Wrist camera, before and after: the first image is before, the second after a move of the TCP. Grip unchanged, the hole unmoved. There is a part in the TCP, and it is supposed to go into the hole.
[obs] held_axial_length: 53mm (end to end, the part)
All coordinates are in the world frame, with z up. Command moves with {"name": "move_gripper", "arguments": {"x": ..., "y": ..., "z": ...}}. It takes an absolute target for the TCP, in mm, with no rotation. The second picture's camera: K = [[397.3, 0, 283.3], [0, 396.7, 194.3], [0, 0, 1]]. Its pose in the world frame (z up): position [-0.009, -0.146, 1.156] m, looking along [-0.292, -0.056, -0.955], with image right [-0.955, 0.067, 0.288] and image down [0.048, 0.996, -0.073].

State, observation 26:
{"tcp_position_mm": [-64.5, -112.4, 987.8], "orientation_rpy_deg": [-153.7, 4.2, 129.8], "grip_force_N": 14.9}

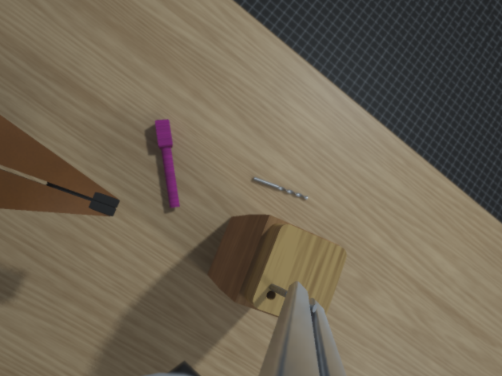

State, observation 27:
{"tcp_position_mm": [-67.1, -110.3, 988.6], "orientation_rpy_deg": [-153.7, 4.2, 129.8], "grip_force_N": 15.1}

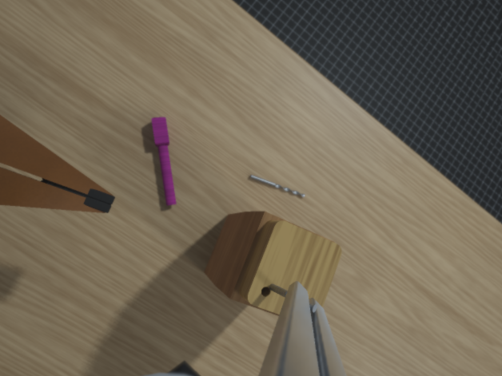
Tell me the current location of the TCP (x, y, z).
[-67.1, -110.3, 988.6]
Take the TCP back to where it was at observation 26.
{"name": "move_gripper", "arguments": {"x": -64.5, "y": -112.4, "z": 987.8}}
